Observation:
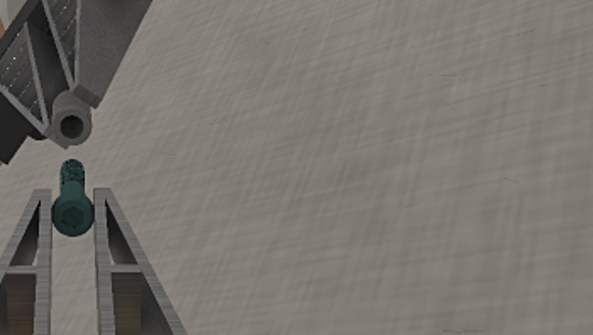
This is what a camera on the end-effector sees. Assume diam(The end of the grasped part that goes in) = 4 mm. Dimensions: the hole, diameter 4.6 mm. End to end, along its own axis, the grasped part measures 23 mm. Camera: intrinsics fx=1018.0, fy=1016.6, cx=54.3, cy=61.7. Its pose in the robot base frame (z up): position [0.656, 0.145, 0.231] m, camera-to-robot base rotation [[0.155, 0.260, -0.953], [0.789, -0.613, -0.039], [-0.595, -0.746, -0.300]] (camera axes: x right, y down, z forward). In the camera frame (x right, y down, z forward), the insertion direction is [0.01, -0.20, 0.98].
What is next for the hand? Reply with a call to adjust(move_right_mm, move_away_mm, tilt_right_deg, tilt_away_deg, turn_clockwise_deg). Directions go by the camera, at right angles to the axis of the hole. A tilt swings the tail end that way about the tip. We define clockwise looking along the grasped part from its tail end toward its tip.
adjust(0.0, 0.0, 0, 0, 0)
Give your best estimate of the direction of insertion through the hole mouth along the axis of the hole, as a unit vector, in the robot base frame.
[-0.98, 0.10, -0.15]
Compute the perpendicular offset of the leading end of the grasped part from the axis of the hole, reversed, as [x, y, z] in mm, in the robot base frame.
[0.0, 0.0, 0.0]
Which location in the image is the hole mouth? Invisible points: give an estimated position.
[71, 126]
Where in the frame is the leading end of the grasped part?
[72, 169]
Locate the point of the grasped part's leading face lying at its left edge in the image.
[60, 170]
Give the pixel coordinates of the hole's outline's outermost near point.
[71, 115]
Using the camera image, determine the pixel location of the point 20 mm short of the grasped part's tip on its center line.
[72, 211]
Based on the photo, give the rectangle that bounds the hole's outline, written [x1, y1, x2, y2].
[59, 115, 83, 138]
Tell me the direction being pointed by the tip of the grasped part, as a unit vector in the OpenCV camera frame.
[0.01, -0.20, 0.98]
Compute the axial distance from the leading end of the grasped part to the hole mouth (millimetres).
27.1 mm
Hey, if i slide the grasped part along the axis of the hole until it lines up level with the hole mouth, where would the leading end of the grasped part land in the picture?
[71, 126]
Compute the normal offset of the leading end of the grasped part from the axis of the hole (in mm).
0.0 mm
